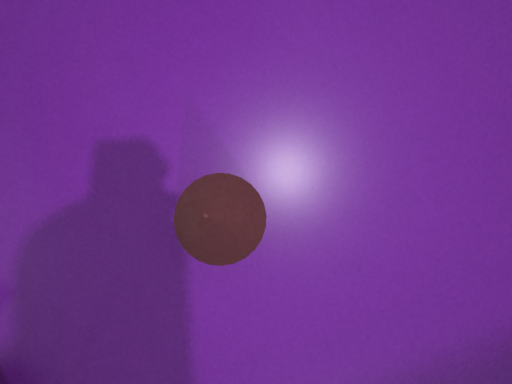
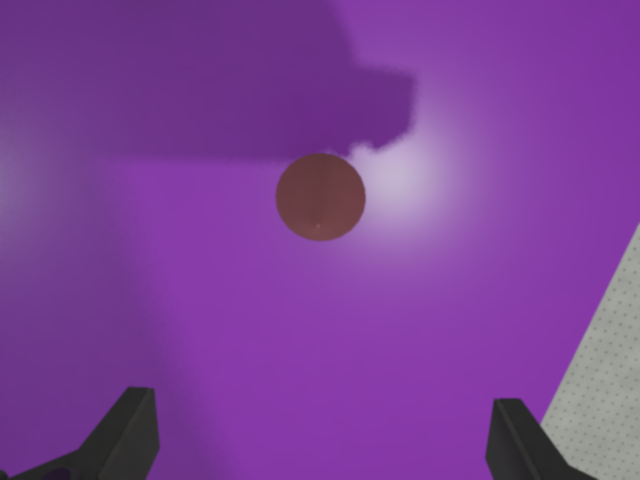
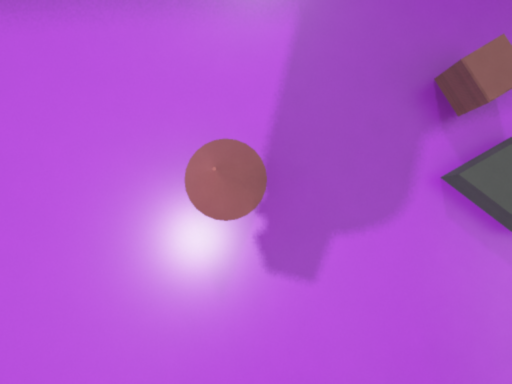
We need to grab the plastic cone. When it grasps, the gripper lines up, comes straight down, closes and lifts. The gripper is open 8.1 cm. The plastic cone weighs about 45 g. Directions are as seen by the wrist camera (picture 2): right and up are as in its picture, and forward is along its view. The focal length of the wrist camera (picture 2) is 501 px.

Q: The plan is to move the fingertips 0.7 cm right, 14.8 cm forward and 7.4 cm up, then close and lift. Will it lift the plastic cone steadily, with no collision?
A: No
